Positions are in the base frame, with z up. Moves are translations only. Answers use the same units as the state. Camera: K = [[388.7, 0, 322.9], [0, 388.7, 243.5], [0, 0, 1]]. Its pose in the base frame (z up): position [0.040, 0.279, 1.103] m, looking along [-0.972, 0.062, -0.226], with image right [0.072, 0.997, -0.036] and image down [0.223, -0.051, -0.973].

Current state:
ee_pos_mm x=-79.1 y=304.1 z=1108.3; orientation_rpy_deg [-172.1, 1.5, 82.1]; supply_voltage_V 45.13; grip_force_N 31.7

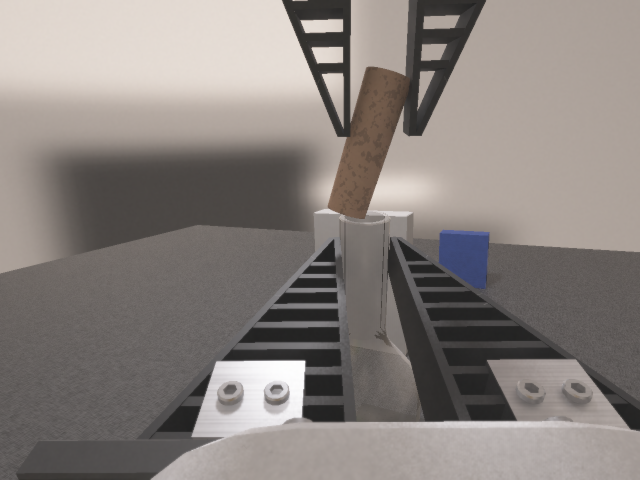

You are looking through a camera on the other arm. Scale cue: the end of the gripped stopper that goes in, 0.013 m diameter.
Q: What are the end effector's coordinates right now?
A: x=-79.1 y=304.1 z=1108.3

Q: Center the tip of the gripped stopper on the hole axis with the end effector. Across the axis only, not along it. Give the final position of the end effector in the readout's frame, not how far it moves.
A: x=-85.3 y=311.2 z=1109.1
